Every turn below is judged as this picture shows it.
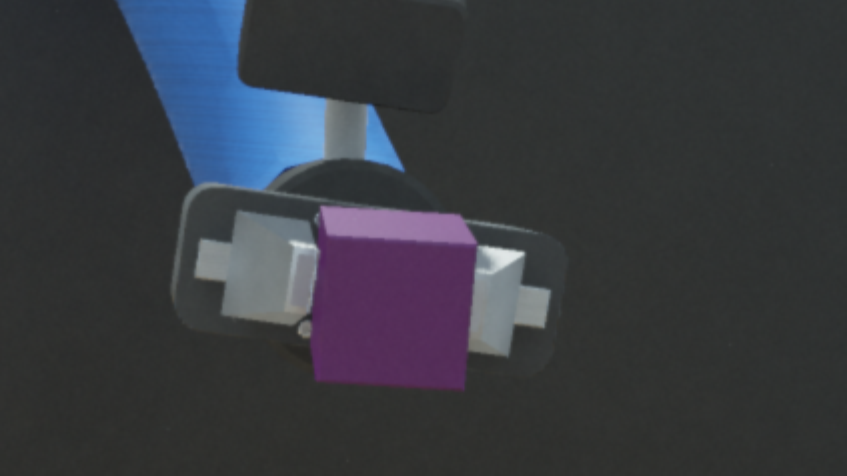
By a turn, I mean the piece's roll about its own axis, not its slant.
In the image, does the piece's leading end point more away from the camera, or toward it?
Toward
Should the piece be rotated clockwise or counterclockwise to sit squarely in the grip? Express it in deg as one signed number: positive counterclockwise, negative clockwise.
-5
